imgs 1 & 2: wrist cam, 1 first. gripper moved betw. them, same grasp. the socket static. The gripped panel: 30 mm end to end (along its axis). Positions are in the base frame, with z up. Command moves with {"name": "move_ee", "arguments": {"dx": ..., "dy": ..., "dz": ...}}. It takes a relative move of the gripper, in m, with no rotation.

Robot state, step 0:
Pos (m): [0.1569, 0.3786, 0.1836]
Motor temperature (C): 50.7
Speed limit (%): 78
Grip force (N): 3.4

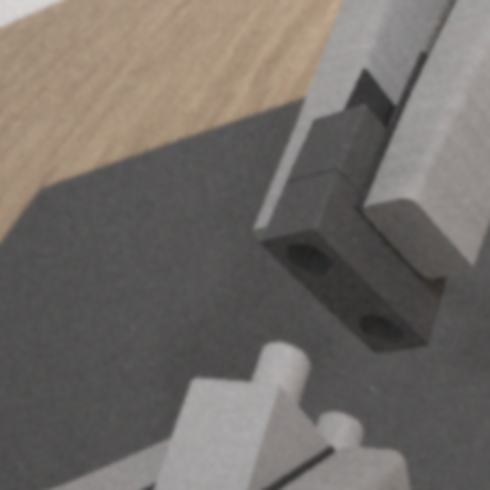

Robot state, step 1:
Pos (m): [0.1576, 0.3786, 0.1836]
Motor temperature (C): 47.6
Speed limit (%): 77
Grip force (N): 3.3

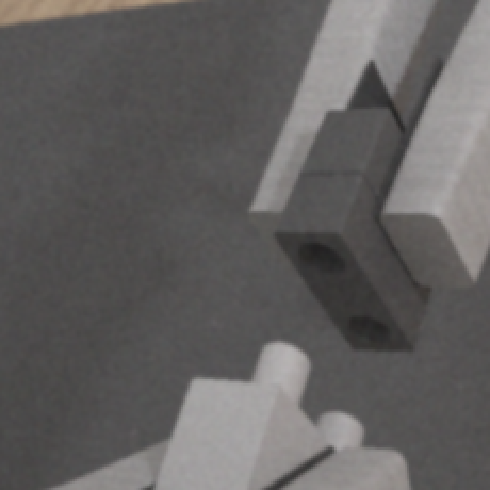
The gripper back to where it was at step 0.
{"name": "move_ee", "arguments": {"dx": -0.0007, "dy": 0.0000, "dz": 0.0000}}
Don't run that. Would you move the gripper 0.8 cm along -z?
{"name": "move_ee", "arguments": {"dx": 0.0000, "dy": 0.0000, "dz": -0.0080}}
